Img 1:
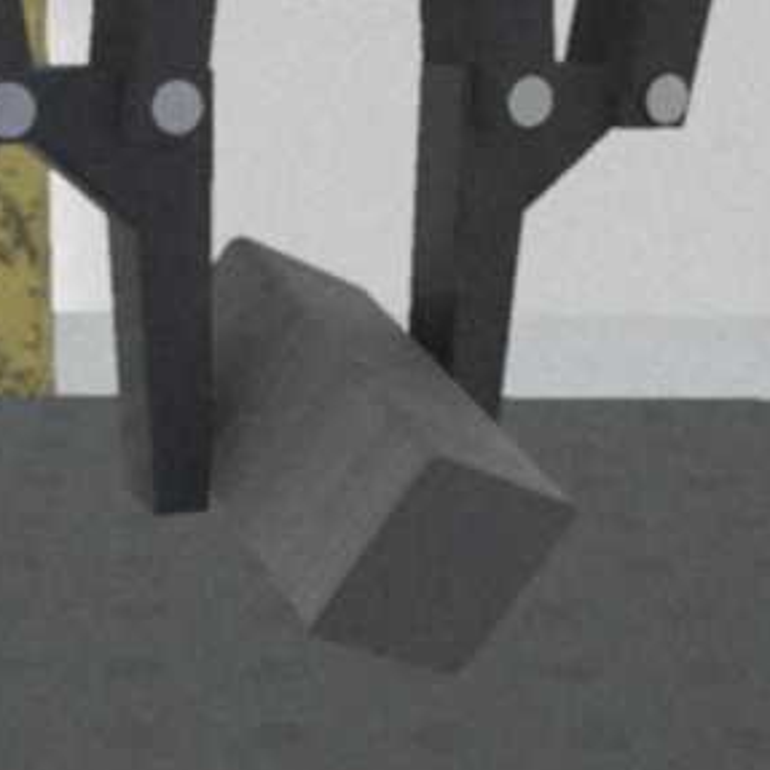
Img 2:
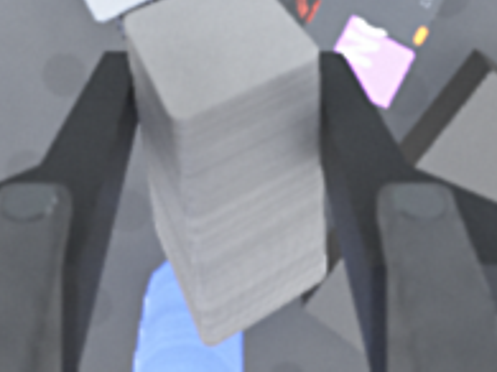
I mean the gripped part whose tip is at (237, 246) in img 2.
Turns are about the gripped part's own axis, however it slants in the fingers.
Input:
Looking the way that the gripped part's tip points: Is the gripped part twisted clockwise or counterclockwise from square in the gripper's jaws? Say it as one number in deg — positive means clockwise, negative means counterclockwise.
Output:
-26

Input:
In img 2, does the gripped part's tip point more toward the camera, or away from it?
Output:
away
